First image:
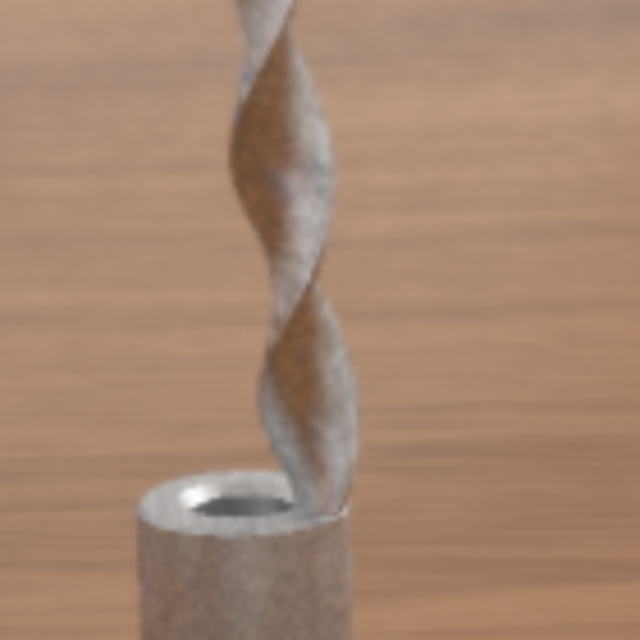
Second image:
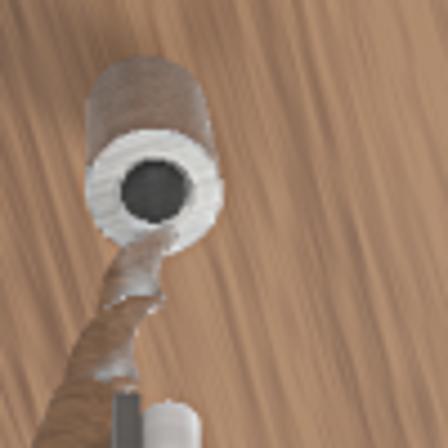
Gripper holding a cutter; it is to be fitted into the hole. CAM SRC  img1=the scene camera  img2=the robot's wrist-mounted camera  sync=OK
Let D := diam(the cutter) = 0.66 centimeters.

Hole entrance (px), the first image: (242, 499)
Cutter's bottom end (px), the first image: (318, 496)
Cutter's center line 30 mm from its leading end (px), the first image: (269, 56)
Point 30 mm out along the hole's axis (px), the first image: (228, 43)
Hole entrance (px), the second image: (154, 194)
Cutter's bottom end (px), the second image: (152, 245)
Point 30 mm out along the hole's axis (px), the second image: (166, 331)
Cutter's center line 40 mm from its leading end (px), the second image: (79, 437)
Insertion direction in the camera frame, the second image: [0.07, -0.25, 0.97]
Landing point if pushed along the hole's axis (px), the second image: (151, 242)
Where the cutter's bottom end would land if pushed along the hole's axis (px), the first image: (319, 505)
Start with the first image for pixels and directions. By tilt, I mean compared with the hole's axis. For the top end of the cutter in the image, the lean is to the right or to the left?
left
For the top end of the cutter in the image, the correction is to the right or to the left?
right
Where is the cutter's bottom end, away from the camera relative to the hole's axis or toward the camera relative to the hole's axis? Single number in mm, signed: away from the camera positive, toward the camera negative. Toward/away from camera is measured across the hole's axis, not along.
-1.8
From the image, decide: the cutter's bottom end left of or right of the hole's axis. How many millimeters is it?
Right, 5.0 mm
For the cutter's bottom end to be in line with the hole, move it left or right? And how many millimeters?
Left, 5.0 mm
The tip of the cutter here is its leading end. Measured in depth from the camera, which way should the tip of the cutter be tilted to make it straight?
Toward the camera
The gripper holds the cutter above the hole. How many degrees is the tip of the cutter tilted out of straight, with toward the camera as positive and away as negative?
-9°
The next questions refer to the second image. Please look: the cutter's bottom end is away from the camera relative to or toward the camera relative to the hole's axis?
Away
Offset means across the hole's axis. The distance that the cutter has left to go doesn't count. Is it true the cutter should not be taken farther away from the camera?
Yes
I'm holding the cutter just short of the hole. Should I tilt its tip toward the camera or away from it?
Toward the camera.
